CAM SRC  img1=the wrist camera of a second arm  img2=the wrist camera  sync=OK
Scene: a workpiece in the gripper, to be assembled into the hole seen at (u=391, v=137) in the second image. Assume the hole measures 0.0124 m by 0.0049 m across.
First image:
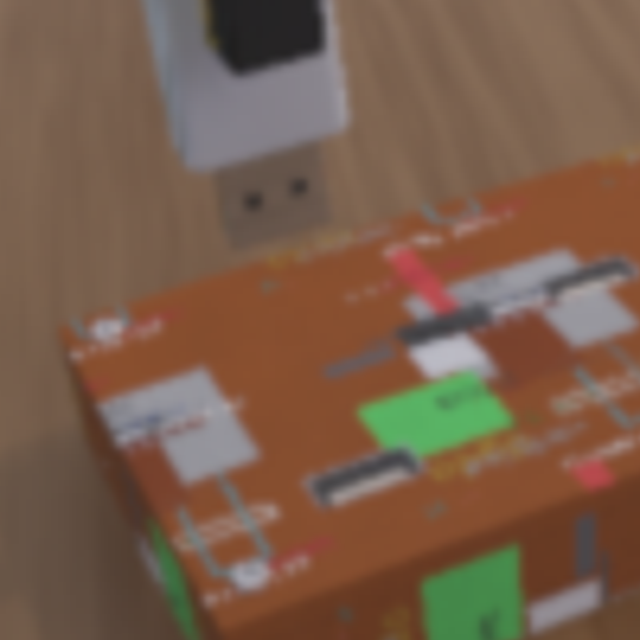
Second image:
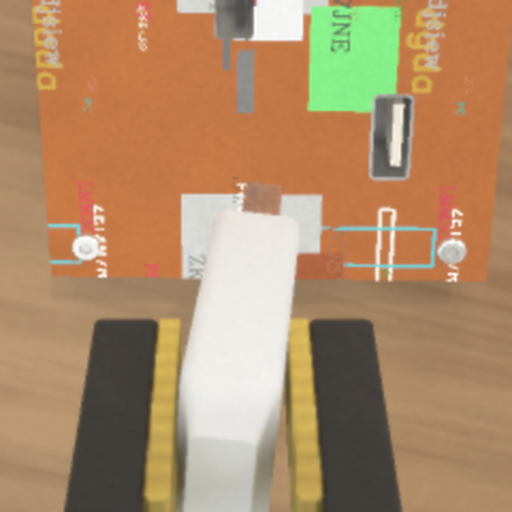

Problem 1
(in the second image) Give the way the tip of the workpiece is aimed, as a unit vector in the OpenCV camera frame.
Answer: [0.10, -0.48, 0.87]
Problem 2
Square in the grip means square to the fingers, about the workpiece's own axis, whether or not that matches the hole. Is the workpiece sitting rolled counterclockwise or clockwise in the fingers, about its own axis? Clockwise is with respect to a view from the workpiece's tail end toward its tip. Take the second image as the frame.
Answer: clockwise
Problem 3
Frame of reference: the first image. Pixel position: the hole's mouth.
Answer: (364, 475)
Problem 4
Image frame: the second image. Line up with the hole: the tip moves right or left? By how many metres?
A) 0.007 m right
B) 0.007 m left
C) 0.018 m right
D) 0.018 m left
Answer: C
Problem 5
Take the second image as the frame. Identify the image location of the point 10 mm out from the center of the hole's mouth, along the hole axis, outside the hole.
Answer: (397, 171)
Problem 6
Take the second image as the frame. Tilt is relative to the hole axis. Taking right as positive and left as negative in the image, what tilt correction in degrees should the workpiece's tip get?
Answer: -5°
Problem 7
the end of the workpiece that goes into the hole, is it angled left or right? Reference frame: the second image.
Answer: right
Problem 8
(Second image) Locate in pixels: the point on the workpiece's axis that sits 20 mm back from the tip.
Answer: (246, 318)
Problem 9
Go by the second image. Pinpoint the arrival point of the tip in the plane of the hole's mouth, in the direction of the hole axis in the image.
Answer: (261, 140)
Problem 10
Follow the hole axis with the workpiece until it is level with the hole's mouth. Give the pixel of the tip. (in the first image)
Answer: (301, 394)
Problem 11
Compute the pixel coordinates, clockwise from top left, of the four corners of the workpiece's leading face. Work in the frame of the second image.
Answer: (246, 180), (283, 184), (275, 266), (239, 262)
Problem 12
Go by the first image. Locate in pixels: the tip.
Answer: (278, 230)
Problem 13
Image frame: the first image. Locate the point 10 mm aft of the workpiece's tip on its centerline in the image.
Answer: (264, 152)
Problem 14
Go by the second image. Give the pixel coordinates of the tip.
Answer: (261, 224)
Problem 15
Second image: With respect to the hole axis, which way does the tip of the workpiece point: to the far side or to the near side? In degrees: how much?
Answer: 1° to the near side
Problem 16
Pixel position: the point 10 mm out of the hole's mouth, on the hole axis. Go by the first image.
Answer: (356, 406)
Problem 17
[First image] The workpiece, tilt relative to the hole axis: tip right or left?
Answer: right
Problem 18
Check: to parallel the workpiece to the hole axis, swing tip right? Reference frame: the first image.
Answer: no
